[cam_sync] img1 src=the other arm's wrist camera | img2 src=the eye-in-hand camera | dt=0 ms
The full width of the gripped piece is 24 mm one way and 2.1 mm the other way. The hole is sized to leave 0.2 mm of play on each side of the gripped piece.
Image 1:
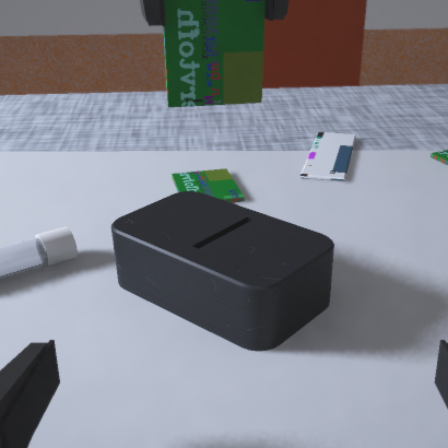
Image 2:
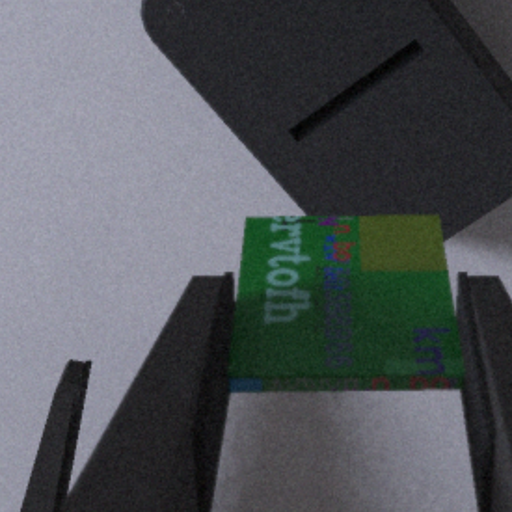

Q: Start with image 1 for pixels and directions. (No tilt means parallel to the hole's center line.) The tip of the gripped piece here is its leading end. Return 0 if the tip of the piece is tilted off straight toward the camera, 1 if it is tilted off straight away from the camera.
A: 1
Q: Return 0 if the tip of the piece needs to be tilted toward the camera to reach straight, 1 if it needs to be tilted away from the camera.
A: 0
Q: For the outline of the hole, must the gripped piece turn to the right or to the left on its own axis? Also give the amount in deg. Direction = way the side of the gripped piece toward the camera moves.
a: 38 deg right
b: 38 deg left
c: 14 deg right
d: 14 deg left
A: a
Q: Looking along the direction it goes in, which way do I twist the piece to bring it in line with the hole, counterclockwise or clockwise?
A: Twist it 38° counterclockwise.
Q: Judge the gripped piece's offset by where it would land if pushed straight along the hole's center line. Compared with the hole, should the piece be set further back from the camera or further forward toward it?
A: Further back
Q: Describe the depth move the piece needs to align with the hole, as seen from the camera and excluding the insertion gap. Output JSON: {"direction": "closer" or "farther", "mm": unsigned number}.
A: {"direction": "farther", "mm": 2.8}
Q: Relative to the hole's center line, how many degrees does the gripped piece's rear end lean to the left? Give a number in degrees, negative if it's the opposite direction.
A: -1
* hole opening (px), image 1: x=224, y=232
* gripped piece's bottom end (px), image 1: x=215, y=104
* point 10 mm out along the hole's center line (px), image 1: x=223, y=200
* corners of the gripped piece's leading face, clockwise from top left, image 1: x=167, y=105, x=259, y=100, x=261, y=102, x=168, y=107
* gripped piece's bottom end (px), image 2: x=342, y=222
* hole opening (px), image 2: x=355, y=92
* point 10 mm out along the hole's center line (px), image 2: x=356, y=117
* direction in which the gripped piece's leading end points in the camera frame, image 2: [-0.02, -0.49, 0.87]
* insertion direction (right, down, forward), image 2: [-0.01, -0.44, 0.90]
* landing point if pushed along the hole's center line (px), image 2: x=342, y=107
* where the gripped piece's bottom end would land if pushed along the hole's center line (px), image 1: x=219, y=236
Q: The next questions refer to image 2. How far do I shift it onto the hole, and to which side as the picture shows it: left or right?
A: 2.0 mm to the right
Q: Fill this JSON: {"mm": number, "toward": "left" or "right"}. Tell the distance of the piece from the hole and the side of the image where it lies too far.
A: {"mm": 2.0, "toward": "left"}
